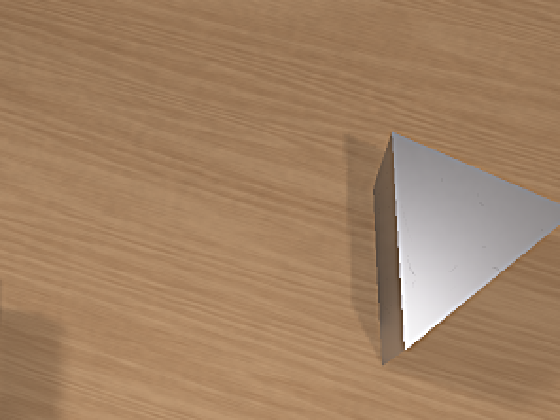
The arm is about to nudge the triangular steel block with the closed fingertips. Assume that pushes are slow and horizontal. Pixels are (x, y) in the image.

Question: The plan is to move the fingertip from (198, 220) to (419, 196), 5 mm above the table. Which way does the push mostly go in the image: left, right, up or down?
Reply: right

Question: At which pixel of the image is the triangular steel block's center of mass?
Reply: (439, 250)

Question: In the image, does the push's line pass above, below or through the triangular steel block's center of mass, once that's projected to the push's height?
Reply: Above it

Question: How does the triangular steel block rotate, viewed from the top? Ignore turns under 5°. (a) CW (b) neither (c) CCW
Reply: a
